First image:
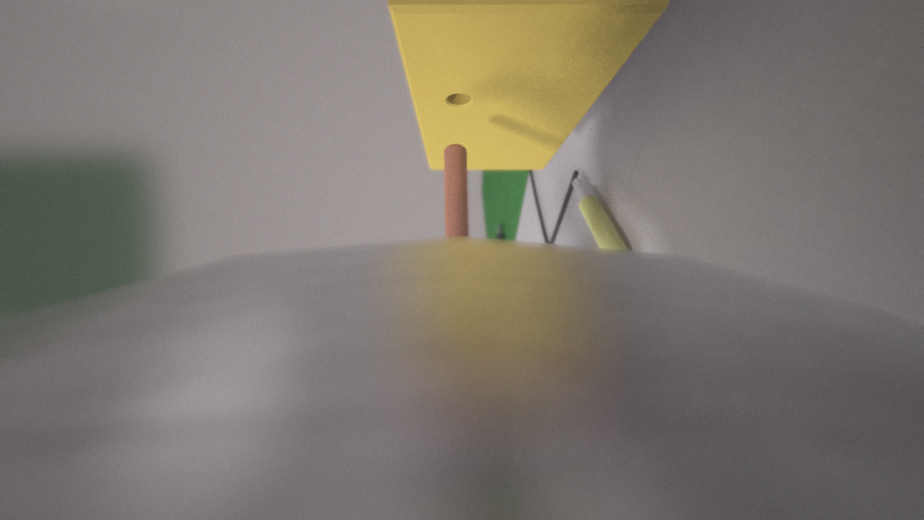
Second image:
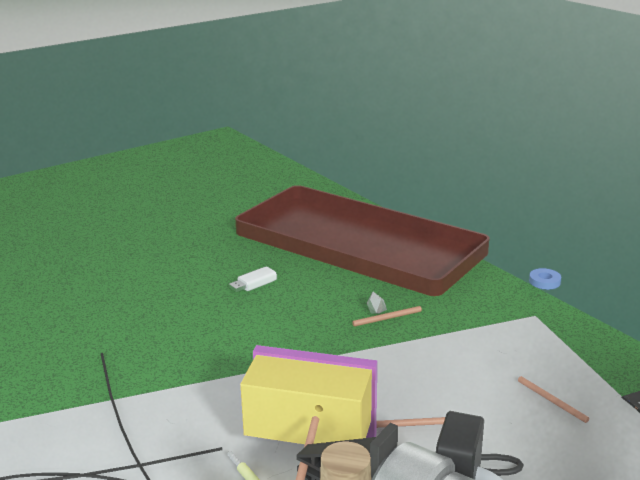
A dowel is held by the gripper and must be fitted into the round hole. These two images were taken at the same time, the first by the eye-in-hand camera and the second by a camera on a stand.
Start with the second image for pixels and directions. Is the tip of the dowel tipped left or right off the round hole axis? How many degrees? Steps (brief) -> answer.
Tip at [315, 418]
50 mm back along its center line: [302, 469]
If it were straight, that would be at [296, 467]
The difference has a component of 6.7 px right
At about 1.61 px/mm, that's 6.7 / 1.61 = 4.2 mm
Its back end leans asin(4.2 / 50) = 5° that way, so its tip points left
Final answer: Left, 5°
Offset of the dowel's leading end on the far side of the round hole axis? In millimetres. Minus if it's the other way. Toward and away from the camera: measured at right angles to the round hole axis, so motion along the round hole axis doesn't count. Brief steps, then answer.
The second image: tip at [315, 418], round hole at [318, 408]
The first image: tip at [455, 147], round hole at [459, 100]
Let g be the gap along the axis, d the offset away from the second image's camera, and s the offset to the right in the second image
s ≈ 0.5 mm
In the second image it looks 6.7 mm out along the axis: 0.64 g + 0.77 d = 6.7
In the first image it looks -0.9 mm across the axis (right is positive): 0.95 d + 0.31 s = -0.9
Solving: g = 11.8 mm, d = -1.1 mm
Final answer: -1.1
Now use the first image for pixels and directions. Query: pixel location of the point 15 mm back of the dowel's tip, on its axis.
[456, 209]
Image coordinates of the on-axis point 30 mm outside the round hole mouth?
[459, 225]
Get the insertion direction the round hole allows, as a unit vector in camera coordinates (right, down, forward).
[0.00, -1.00, 0.08]
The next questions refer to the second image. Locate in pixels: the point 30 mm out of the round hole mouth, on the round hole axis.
[307, 436]
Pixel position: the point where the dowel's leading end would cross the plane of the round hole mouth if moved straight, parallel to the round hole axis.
[319, 407]
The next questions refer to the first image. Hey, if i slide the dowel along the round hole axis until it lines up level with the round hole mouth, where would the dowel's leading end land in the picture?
[455, 98]
